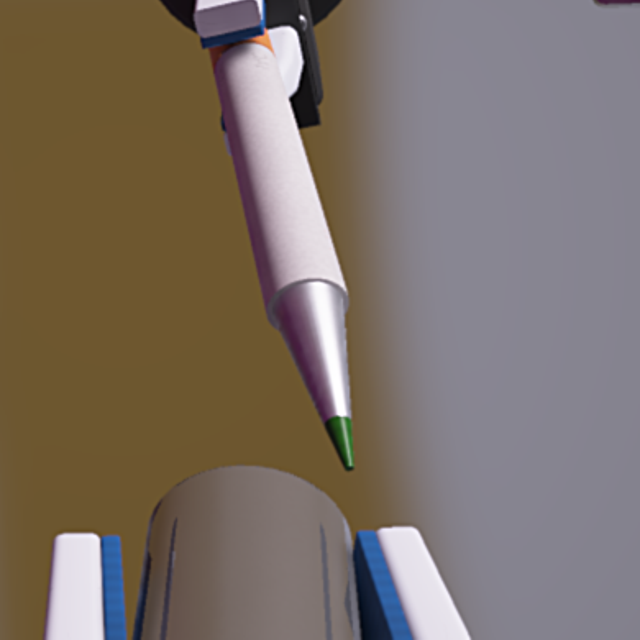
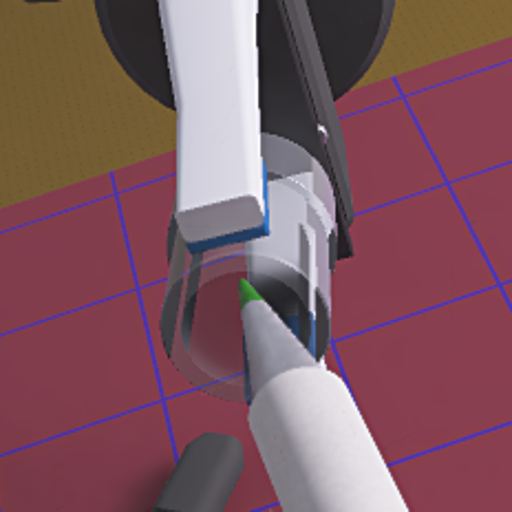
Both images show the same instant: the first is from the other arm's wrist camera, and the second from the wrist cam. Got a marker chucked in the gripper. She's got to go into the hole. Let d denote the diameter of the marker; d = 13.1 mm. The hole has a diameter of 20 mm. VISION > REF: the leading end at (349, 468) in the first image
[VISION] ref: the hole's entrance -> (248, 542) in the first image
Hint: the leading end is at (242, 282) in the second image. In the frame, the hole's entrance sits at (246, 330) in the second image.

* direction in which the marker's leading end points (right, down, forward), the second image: [-0.30, -0.57, 0.77]
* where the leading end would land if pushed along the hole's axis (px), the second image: (245, 247)

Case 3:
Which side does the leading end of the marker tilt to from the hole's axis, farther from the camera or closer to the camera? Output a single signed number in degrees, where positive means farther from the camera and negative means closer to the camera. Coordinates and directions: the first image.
14

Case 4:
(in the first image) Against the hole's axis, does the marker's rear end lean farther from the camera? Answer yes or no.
no
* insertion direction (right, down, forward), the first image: [-0.12, 0.48, -0.87]

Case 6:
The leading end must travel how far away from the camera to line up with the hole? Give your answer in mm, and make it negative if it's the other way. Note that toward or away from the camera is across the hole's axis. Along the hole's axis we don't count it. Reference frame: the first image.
2.0

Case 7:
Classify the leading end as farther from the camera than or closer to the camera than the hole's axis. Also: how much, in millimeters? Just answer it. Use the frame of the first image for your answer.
closer, 2.0 mm
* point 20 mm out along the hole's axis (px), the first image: (250, 443)
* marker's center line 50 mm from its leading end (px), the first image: (286, 228)
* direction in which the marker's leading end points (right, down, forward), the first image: [0.06, 0.67, -0.74]
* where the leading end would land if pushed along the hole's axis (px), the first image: (355, 531)

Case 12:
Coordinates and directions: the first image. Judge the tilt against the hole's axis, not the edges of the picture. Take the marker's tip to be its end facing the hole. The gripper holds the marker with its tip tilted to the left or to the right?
The tip is tilted to the right.

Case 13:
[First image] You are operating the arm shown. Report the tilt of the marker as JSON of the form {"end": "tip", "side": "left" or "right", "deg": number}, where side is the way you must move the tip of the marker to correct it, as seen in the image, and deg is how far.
{"end": "tip", "side": "left", "deg": 9}

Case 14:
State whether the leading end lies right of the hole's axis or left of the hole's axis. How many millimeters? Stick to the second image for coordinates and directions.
left, 1.1 mm

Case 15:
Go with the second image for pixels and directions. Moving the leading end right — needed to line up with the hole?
yes
